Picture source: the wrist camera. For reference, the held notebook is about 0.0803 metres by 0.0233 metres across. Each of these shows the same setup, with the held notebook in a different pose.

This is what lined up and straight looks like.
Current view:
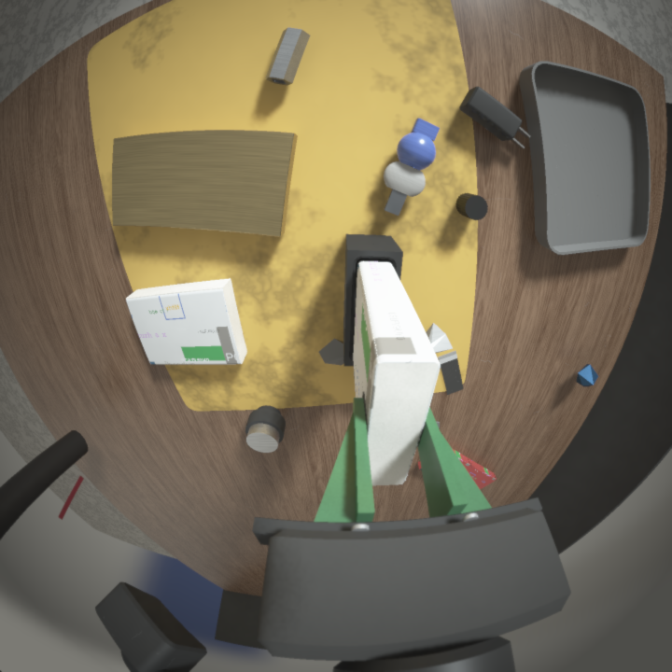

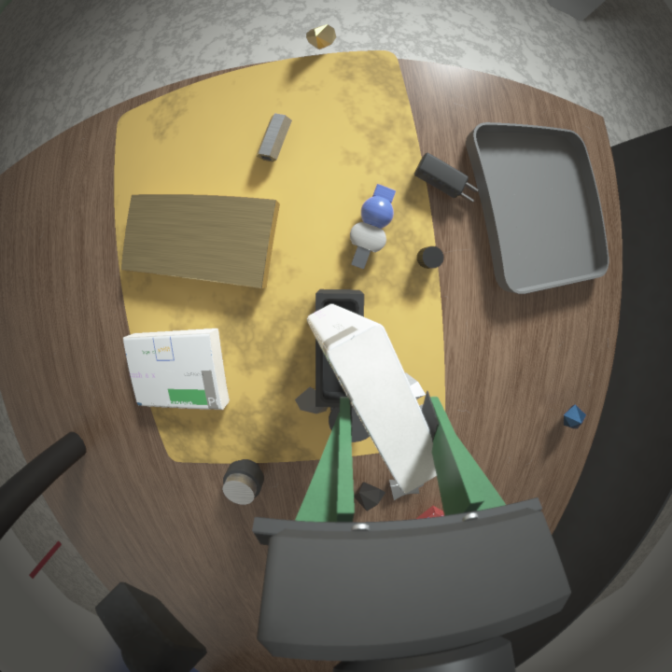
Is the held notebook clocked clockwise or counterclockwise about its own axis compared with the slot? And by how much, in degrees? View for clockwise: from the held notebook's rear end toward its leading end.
28° counterclockwise

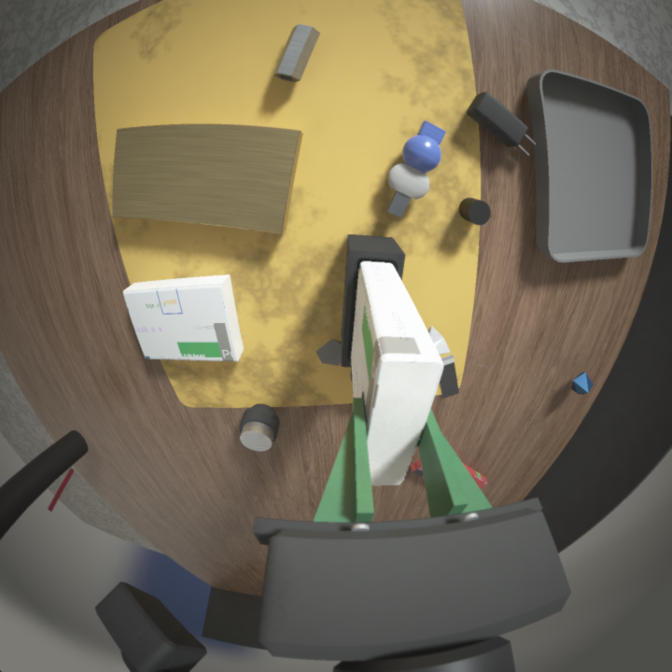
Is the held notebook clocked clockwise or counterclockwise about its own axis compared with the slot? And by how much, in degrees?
0°

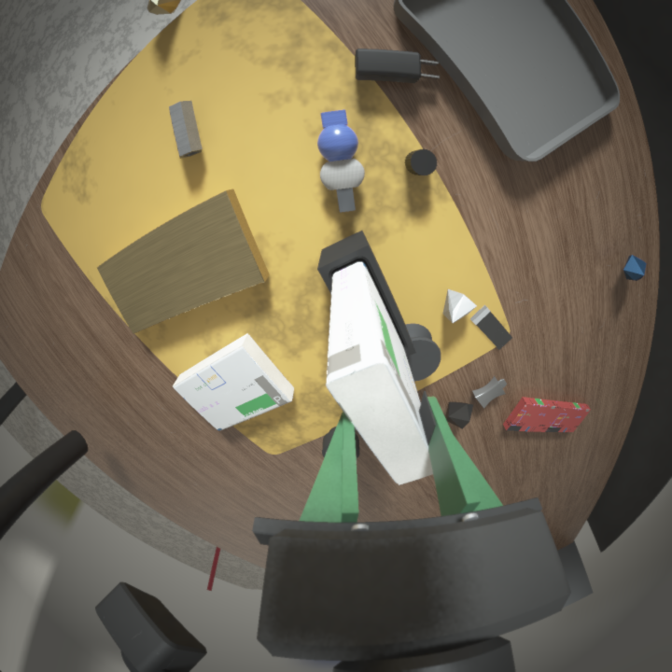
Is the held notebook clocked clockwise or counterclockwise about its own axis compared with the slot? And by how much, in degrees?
0°

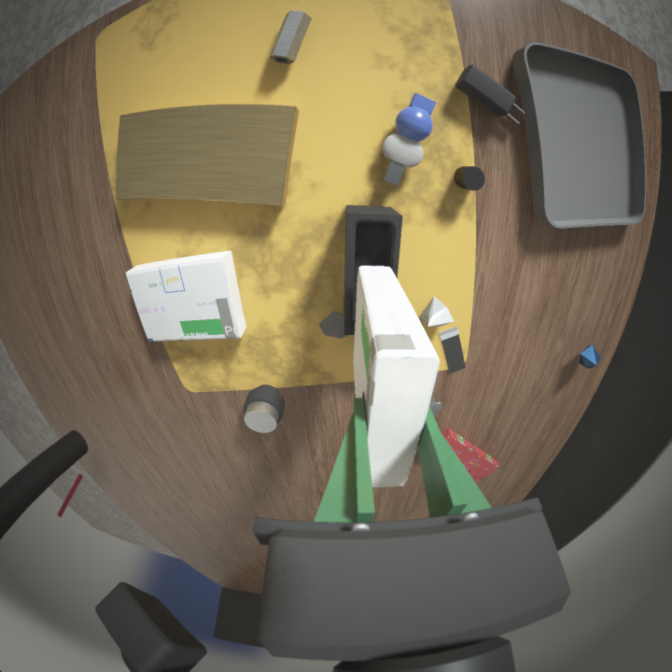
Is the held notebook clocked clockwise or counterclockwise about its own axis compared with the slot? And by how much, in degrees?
0°

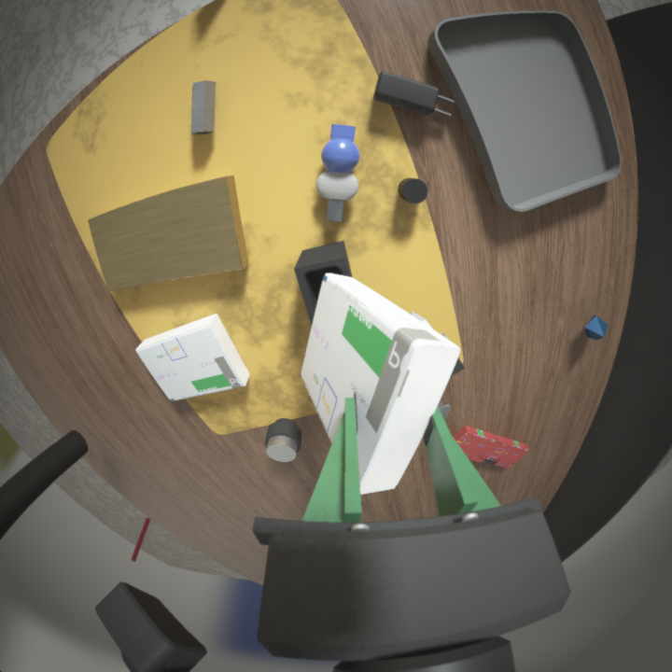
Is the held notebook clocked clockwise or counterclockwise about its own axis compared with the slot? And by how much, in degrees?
29° clockwise

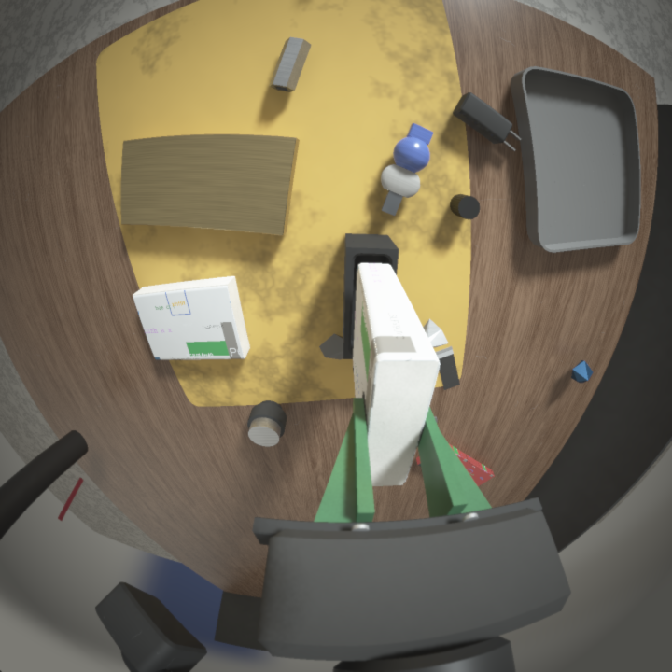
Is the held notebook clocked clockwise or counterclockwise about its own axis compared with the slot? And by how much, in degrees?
0°
